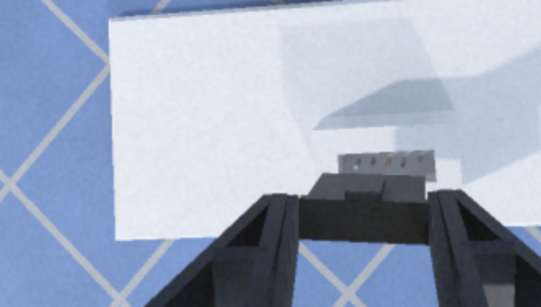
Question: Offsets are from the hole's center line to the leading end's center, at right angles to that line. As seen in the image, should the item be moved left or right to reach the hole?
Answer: Right
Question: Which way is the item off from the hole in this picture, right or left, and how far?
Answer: Left, 1.1 mm
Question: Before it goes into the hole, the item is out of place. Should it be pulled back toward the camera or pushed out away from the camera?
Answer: Pulled back
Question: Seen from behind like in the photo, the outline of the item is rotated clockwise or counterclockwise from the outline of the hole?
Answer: clockwise
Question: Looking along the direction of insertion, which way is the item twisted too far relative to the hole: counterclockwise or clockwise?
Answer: clockwise
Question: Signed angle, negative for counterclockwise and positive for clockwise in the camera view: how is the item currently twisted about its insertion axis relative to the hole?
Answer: 4°
